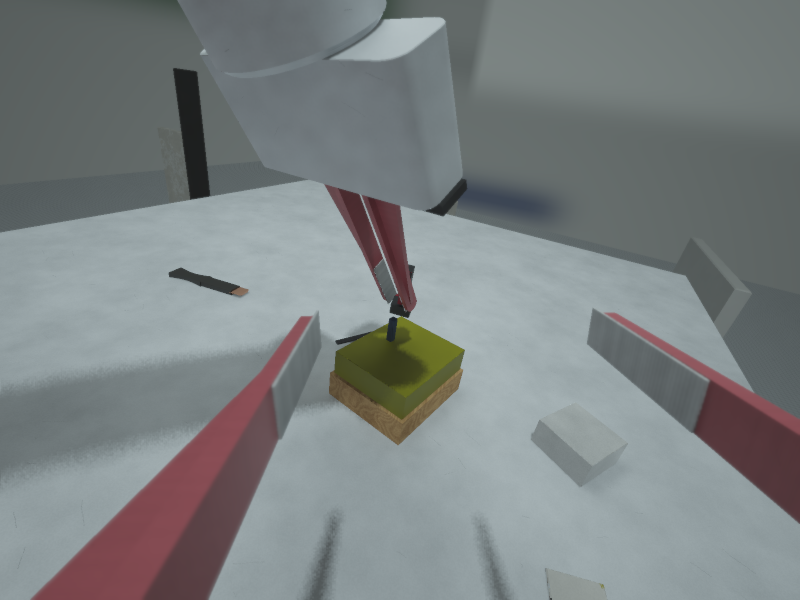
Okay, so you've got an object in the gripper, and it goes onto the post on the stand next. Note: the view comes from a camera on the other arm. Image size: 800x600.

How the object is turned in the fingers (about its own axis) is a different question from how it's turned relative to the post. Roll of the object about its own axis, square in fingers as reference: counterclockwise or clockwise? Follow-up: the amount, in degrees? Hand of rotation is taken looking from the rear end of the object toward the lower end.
Counterclockwise, 25°
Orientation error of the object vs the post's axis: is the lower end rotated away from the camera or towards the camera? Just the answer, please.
Away
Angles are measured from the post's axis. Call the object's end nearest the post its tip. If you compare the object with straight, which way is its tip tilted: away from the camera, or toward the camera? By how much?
Away from the camera, 8 degrees
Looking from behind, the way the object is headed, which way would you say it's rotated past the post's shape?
Counterclockwise.
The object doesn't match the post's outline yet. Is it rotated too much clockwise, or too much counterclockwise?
It's rotated too much counterclockwise.
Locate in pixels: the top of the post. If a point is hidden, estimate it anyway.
(393, 318)
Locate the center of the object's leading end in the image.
(401, 309)
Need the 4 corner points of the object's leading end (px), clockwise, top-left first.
(394, 301), (413, 306), (408, 318), (388, 313)
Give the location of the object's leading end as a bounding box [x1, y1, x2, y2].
[388, 301, 413, 318]
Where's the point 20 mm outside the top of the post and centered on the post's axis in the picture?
(396, 295)
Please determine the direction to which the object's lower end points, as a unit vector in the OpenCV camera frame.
[-0.15, 0.79, 0.59]
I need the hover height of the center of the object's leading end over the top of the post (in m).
0.008 m
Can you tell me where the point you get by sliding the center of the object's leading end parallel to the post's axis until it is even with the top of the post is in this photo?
(399, 318)
